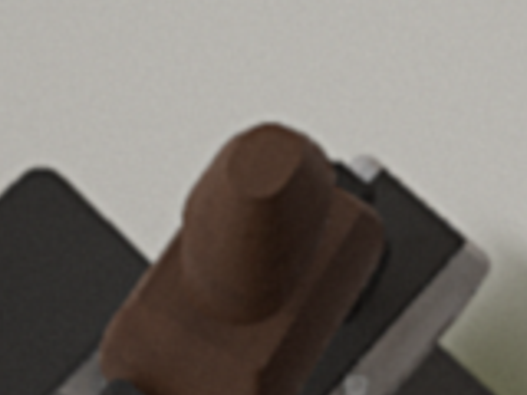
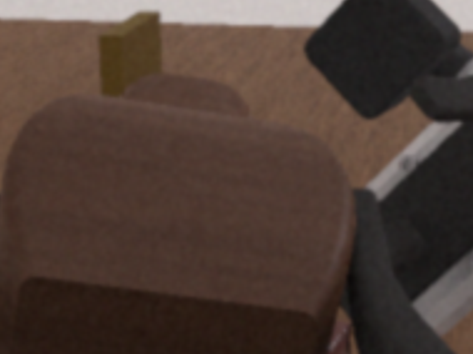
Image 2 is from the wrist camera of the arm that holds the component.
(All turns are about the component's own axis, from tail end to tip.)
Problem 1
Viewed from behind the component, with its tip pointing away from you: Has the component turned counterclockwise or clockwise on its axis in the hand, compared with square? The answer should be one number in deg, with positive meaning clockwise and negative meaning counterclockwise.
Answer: 12
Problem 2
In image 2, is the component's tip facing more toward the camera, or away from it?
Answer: Away
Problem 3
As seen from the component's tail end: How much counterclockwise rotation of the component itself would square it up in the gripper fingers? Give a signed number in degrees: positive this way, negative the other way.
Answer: 12
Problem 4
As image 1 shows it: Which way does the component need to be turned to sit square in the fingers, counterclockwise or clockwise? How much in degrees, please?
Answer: 12 deg clockwise
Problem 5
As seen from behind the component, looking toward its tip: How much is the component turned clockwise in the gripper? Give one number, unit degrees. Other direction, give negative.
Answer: 12
